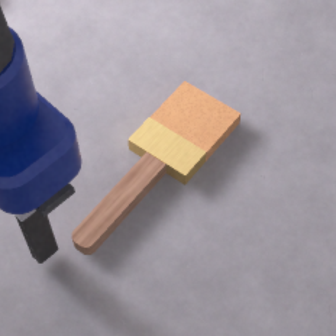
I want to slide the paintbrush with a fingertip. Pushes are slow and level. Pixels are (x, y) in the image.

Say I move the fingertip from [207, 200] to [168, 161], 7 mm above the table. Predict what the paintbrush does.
It slides along with almost no turn.
